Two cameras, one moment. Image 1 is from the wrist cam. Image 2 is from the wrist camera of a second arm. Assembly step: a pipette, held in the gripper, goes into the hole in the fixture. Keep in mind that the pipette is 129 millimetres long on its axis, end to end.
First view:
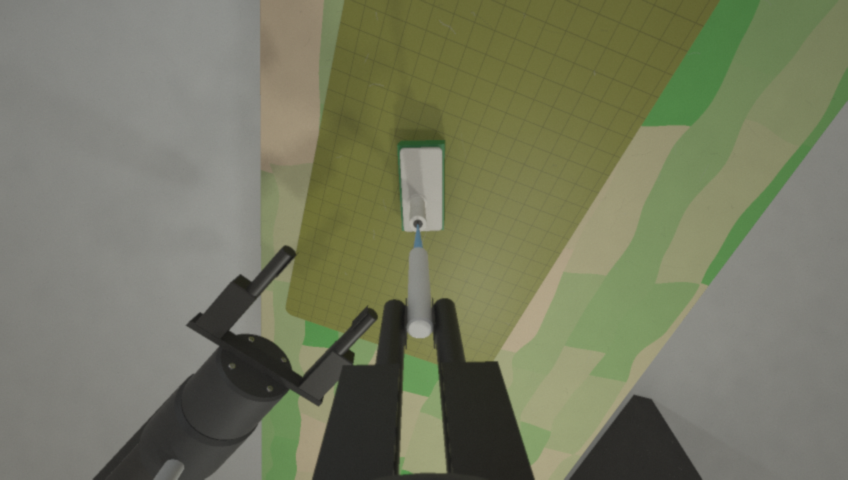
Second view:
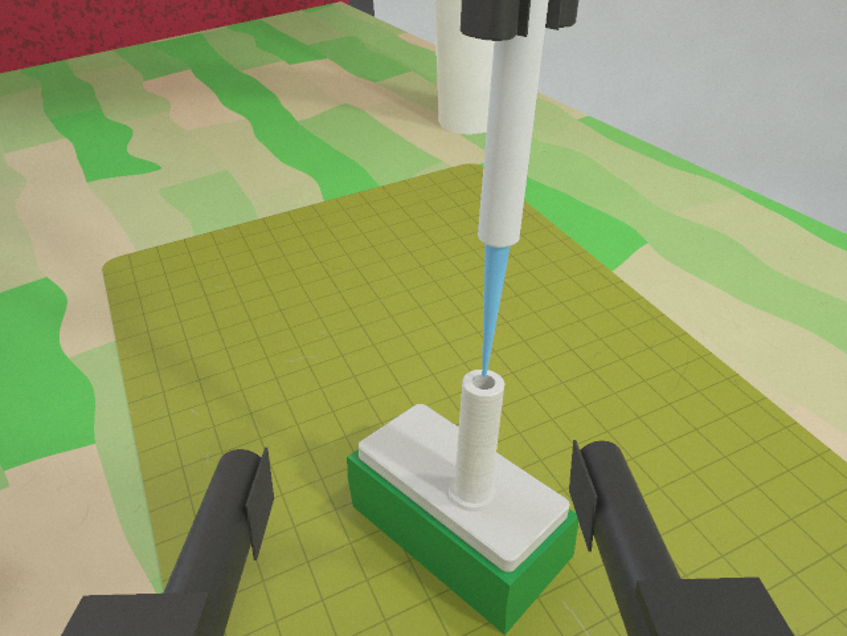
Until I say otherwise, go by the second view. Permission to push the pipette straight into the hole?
Yes. It's lined up and straight, so push it straight in.

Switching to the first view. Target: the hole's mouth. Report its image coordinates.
(417, 224)

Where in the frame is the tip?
(417, 225)

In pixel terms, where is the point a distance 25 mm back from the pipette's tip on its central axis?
(418, 237)

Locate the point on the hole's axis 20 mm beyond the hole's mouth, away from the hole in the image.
(418, 233)

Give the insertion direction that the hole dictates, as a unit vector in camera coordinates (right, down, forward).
[-0.03, -0.42, 0.91]

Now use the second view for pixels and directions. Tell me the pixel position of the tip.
(484, 375)

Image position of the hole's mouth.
(483, 381)

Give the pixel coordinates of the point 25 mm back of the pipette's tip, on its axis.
(490, 316)

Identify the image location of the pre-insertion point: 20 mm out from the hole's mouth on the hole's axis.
(488, 335)

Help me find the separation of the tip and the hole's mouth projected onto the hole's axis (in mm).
2.9

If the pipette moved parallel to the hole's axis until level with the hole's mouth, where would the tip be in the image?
(483, 381)

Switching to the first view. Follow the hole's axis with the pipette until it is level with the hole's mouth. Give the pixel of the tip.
(417, 224)
